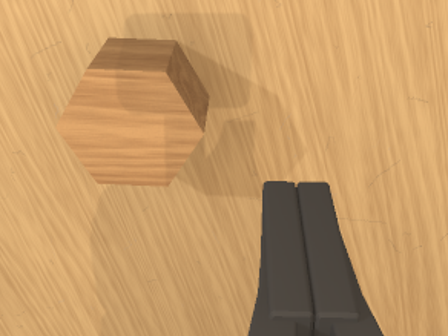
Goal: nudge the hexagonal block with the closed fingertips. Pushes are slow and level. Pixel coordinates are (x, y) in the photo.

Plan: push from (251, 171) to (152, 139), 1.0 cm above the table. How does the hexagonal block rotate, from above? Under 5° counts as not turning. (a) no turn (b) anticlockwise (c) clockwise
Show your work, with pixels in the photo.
In the photo, it goes mostly left.
The center of mass is at (137, 110). Projected to the push's height, it's at (140, 102).
The push's line passes below the center of mass.
Pushing left, below the center of mass, turns it clockwise.
Answer: c
